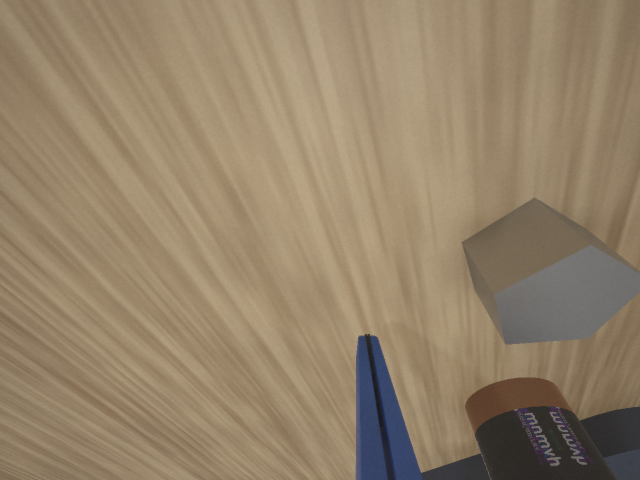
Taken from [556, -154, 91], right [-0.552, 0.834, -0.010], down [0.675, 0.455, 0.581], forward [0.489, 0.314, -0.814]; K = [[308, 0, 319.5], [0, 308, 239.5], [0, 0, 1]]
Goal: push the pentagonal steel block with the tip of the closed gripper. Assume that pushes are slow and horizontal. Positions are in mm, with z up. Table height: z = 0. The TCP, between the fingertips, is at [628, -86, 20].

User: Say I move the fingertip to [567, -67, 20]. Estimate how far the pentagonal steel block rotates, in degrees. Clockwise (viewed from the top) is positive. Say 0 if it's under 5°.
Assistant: 42

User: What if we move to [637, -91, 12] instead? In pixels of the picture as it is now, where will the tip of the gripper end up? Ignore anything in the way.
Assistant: [339, 331]
